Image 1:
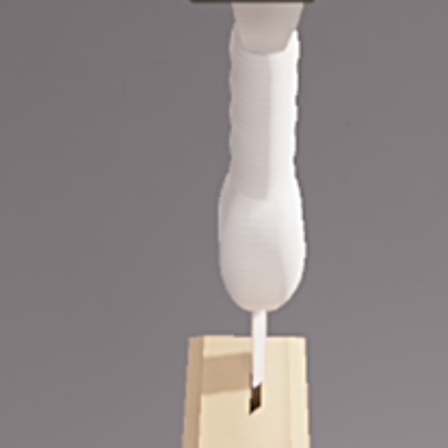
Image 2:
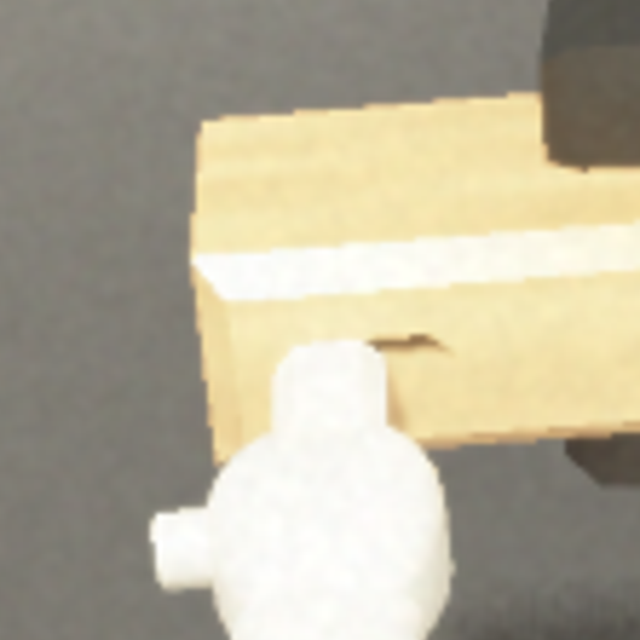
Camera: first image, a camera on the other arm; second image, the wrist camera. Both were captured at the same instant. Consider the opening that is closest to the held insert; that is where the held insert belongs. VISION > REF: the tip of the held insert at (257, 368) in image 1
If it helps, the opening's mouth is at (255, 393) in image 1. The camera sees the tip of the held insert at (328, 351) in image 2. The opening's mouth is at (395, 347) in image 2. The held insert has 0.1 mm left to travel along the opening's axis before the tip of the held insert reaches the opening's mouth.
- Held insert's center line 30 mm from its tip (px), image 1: (262, 101)
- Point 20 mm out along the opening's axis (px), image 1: (258, 223)
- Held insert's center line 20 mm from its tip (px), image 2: (328, 593)
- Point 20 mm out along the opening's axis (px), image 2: (403, 589)
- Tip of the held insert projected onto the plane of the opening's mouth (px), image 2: (328, 349)
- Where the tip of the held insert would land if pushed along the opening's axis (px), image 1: (257, 369)
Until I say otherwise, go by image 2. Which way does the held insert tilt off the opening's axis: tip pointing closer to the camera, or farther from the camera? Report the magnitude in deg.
0 deg
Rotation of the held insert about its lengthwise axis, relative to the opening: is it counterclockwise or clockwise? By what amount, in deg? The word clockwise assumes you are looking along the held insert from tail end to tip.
Counterclockwise, 2 deg
